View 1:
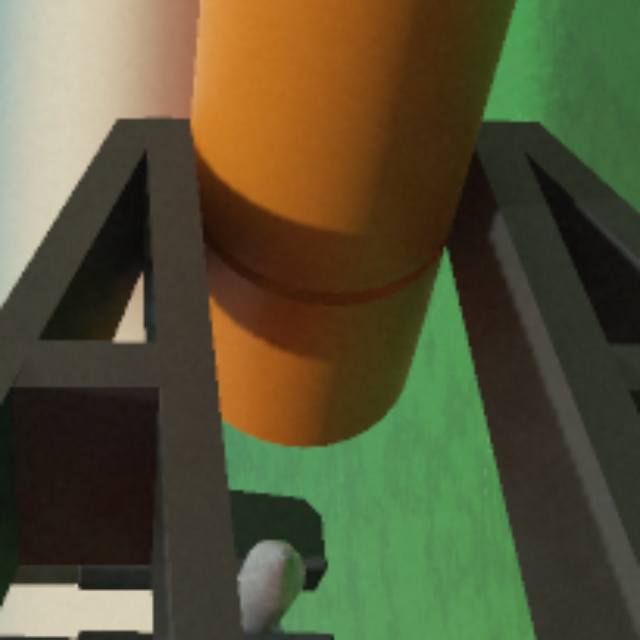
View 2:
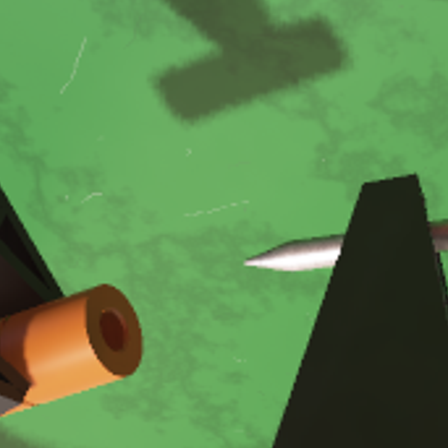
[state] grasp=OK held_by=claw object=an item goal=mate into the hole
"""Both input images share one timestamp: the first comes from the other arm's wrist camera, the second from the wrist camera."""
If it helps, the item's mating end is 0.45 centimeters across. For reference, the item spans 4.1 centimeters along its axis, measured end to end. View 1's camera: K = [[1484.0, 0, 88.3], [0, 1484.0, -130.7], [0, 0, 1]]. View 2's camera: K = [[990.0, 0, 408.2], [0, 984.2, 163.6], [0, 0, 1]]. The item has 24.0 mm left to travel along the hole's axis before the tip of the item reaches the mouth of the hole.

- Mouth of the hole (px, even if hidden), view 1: [292, 334]
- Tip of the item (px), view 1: [286, 553]
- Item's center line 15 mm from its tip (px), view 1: [262, 592]
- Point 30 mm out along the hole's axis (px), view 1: [254, 546]
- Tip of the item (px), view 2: [245, 262]
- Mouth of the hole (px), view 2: [114, 330]
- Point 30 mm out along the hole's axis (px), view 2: [290, 271]
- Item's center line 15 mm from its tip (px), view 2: [345, 248]
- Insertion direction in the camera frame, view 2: [-0.92, 0.32, 0.23]
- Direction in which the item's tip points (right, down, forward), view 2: [-0.98, 0.15, 0.13]
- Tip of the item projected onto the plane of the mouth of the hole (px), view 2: [106, 309]
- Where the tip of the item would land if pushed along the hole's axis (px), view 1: [323, 380]
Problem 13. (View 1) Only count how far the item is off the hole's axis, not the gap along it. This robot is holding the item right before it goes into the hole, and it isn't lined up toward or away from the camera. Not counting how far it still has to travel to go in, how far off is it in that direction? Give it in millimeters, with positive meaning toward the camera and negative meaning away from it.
+2 mm
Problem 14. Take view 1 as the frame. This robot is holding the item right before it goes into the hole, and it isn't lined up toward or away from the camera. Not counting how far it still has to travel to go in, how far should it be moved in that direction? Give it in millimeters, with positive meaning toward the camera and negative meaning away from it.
-2 mm
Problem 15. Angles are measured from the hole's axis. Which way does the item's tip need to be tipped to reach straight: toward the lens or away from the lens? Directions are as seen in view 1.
Away from the lens, by 12°.
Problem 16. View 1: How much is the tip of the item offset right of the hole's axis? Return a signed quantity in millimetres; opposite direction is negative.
2
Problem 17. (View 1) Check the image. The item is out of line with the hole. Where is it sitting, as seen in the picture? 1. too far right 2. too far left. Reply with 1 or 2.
1
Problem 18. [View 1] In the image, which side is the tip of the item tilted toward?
Right
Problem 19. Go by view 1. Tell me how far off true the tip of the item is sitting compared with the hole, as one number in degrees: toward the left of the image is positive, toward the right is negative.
-4°
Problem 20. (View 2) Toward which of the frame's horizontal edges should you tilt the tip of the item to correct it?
Toward the bottom edge
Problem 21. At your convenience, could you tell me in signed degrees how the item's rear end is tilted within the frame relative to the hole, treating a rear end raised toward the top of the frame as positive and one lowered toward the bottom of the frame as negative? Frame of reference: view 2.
-10°
